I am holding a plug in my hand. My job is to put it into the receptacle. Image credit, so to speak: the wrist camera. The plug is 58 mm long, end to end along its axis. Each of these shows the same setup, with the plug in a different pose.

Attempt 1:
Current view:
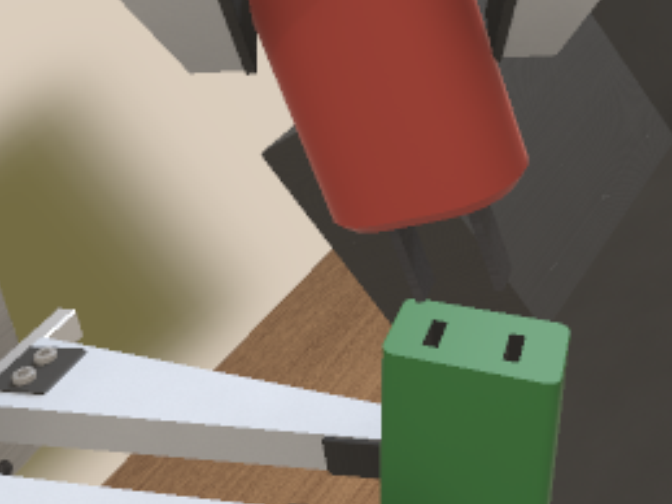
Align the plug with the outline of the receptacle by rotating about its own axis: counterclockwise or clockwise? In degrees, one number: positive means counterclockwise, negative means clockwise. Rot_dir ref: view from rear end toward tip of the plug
1.2

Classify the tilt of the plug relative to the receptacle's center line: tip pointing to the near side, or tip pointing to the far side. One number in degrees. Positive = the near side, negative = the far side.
3.1

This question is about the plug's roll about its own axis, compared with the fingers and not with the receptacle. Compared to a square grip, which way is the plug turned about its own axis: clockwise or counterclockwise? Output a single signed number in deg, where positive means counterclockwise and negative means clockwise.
-19.8

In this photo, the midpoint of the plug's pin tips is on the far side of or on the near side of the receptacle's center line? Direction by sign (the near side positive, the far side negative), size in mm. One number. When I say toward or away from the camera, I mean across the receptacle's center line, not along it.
2

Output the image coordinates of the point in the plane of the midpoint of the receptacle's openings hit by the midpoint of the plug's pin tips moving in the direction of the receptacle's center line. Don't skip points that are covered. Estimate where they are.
(461, 347)

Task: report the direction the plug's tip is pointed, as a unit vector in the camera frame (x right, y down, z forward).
[0.34, 0.89, 0.29]

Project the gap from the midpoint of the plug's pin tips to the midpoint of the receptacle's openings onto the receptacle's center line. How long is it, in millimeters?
11 mm

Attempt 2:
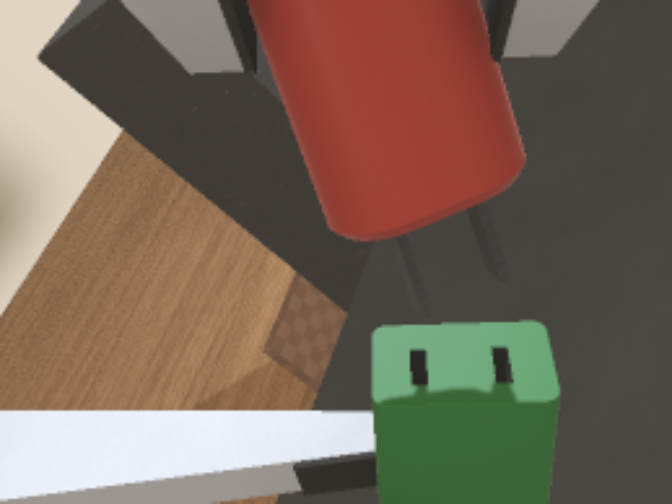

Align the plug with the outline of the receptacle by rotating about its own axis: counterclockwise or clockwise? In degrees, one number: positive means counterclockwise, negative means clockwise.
-17.7

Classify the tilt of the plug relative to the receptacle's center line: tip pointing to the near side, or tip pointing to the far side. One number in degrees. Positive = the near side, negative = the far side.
16.0

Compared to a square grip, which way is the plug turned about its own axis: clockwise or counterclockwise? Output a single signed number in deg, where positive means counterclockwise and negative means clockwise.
14.0

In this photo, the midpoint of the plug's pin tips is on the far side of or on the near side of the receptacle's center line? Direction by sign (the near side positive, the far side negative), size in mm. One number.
-5

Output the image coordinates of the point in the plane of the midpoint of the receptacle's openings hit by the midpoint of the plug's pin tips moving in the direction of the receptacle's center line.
(460, 342)

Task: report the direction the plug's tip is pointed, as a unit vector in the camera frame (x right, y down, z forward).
[0.32, 0.91, 0.26]

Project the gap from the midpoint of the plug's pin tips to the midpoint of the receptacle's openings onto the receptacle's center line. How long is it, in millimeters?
11 mm

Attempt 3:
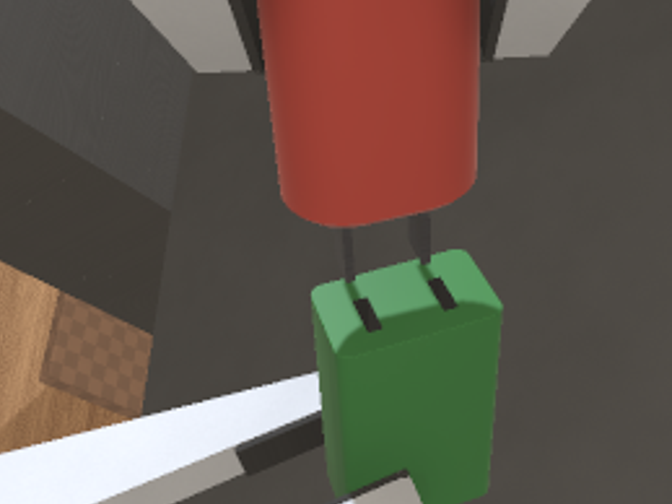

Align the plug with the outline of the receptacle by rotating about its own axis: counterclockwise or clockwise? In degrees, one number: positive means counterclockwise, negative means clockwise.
2.9

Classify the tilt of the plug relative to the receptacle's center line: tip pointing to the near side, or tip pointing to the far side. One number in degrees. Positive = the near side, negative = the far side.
2.2

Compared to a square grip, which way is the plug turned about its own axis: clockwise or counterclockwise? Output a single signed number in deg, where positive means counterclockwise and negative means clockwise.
15.4

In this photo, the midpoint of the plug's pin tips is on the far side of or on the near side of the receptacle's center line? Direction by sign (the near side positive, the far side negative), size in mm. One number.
-7

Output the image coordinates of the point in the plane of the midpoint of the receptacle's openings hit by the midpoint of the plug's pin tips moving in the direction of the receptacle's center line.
(383, 273)

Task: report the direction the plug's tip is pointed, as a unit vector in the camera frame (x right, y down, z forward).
[0.04, 0.83, 0.55]

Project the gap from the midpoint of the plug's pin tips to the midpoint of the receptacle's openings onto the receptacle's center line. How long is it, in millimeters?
2 mm

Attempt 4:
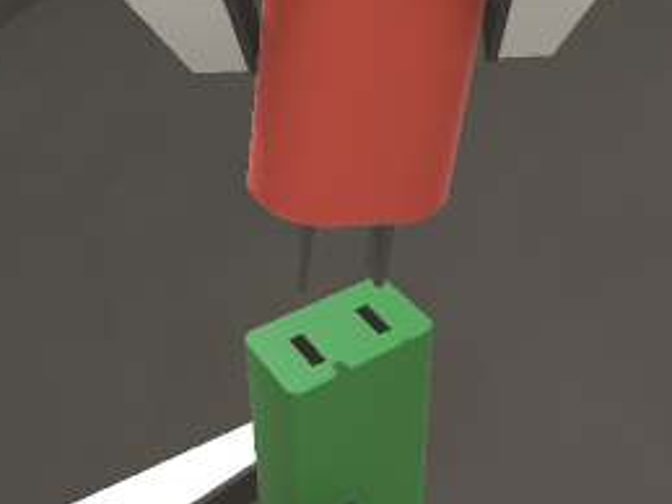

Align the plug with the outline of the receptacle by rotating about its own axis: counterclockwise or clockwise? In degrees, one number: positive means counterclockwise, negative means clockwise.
18.7

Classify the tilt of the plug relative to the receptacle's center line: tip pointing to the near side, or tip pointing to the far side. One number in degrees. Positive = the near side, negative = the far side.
4.3

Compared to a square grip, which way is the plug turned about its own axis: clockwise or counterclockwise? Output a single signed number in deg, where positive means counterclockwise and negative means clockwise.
15.6

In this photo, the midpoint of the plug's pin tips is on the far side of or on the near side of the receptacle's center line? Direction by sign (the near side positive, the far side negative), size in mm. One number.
-2

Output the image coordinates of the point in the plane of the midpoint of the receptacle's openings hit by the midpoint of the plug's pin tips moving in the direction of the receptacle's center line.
(336, 326)

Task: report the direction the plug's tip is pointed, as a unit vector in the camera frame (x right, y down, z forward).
[-0.14, 0.89, 0.44]

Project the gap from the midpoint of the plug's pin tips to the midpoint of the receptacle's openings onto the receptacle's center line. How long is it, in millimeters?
10 mm

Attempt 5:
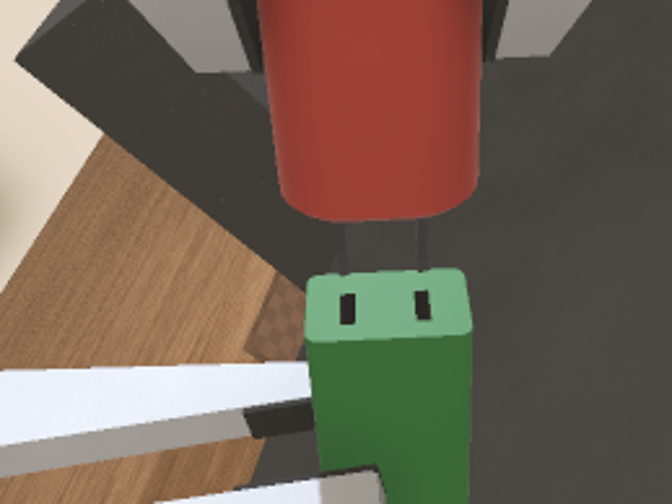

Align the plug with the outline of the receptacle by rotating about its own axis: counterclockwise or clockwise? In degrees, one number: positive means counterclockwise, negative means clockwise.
0.0

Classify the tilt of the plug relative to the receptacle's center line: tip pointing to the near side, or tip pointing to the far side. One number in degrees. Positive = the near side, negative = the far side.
0.0

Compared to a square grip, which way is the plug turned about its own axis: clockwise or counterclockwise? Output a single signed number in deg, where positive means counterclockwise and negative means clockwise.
0.0

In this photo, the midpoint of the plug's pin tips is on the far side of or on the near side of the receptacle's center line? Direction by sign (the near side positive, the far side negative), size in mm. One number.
0

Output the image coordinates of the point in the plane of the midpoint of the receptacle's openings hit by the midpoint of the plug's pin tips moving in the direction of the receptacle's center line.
(385, 307)

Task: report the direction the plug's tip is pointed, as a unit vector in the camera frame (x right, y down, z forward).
[0.04, 0.83, 0.55]

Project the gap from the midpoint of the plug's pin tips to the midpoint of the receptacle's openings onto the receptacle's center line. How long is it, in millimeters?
10 mm

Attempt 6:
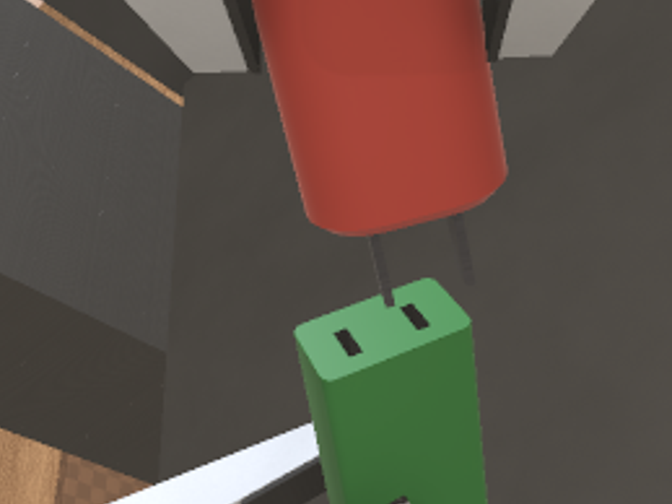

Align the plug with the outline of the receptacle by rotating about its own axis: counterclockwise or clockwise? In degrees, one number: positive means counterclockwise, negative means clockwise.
13.8

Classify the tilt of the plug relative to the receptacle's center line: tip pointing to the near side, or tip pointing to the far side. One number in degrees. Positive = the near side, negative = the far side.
6.2

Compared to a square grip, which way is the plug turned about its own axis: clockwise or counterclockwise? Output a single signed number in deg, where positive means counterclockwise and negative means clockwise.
8.3

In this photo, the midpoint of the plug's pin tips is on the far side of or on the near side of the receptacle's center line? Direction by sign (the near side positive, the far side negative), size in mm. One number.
9

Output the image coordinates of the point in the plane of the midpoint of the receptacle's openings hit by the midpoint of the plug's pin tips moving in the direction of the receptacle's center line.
(435, 357)

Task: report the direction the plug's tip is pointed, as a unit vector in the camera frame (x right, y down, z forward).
[0.20, 0.91, 0.37]

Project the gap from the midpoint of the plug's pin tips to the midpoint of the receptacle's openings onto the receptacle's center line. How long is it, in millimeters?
14 mm

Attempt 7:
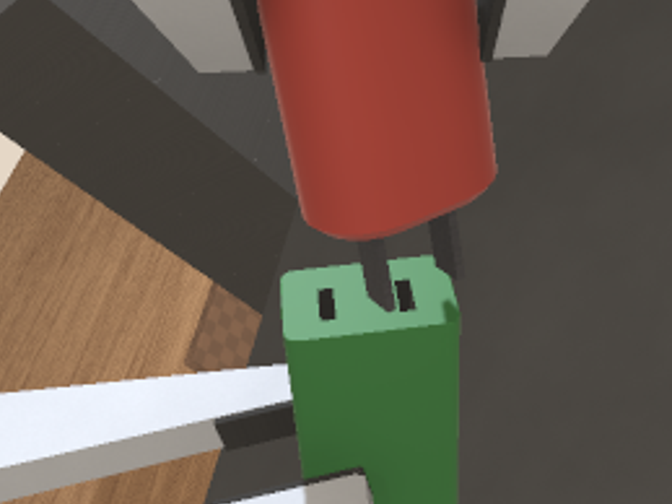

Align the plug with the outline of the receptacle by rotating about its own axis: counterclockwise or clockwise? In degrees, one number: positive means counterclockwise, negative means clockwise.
-24.2

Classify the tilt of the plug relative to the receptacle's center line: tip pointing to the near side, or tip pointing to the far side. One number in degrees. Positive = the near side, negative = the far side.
11.6

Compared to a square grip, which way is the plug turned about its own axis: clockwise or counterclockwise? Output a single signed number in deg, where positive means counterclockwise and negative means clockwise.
29.0

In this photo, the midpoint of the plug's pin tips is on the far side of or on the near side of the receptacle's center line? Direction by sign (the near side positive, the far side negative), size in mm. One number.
3

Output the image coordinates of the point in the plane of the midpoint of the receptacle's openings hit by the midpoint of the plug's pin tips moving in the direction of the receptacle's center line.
(417, 309)

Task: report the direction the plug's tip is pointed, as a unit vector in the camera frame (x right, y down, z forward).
[0.16, 0.91, 0.37]

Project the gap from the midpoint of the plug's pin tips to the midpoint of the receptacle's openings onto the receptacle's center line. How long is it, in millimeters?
4 mm

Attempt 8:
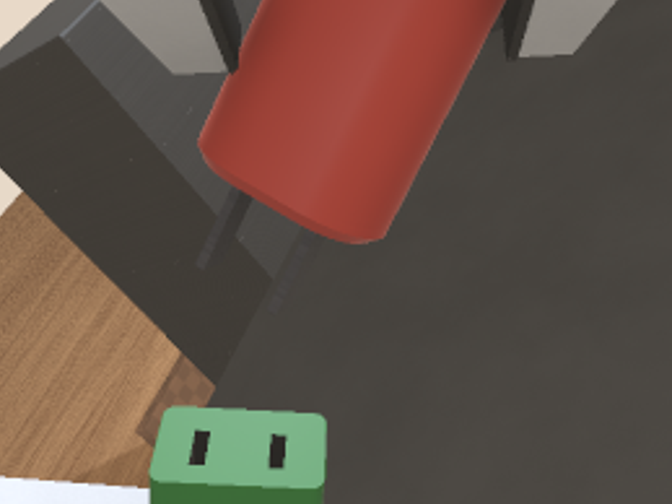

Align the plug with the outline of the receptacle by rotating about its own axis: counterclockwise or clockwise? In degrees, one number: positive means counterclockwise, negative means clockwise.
24.3

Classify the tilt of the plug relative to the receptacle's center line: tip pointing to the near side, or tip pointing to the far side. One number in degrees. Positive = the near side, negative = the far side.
13.2

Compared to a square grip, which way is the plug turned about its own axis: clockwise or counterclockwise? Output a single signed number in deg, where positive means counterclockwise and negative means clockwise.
-18.7

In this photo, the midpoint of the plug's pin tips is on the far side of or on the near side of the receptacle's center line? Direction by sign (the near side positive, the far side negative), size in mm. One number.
0

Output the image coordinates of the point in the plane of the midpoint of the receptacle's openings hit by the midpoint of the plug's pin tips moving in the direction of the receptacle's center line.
(237, 448)

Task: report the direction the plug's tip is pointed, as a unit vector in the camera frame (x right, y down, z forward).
[-0.44, 0.88, 0.19]

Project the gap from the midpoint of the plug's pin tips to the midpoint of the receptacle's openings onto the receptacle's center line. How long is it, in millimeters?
33 mm
